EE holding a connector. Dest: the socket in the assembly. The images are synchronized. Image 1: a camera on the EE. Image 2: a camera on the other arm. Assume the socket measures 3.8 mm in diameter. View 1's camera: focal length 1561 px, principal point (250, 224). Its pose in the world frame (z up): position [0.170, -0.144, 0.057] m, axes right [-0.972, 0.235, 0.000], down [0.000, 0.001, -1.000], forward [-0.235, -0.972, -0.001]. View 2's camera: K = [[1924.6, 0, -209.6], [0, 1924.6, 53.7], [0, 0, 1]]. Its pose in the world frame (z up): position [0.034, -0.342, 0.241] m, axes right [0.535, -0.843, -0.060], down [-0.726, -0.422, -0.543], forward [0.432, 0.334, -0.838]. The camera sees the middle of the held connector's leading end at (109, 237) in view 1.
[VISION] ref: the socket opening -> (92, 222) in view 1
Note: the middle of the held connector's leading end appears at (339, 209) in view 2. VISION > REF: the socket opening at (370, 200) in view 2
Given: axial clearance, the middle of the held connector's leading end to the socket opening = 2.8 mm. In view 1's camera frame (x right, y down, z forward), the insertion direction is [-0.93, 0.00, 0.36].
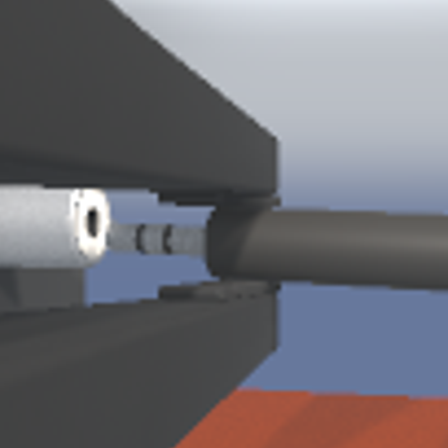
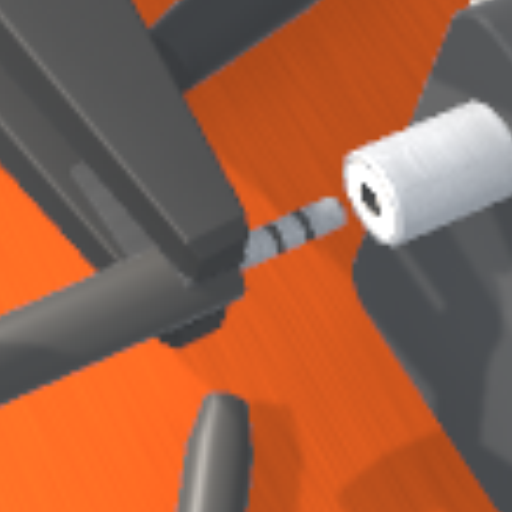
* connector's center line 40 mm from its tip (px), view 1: (435, 252)
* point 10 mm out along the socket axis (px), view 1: (168, 222)
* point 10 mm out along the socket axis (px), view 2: (288, 235)
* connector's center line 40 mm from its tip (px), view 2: (5, 358)
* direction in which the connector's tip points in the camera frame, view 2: [0.92, -0.38, 0.13]
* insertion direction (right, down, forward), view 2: [0.92, -0.36, 0.17]
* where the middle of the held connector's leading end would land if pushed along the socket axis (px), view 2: (361, 199)
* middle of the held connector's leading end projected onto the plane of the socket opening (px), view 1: (88, 237)
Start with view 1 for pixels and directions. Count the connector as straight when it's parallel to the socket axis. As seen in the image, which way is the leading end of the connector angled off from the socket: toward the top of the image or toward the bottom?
top
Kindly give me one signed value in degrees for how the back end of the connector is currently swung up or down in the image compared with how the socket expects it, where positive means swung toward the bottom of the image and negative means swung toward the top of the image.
+2°
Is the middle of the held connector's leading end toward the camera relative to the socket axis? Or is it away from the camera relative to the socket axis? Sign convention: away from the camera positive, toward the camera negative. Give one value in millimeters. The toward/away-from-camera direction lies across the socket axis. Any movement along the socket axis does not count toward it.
-1.1
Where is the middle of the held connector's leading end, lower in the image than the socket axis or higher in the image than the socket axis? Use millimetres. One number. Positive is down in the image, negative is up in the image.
1.7
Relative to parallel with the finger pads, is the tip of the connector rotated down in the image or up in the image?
up
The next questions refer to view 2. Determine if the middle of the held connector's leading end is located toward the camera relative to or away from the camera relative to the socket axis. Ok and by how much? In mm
away, 2.0 mm
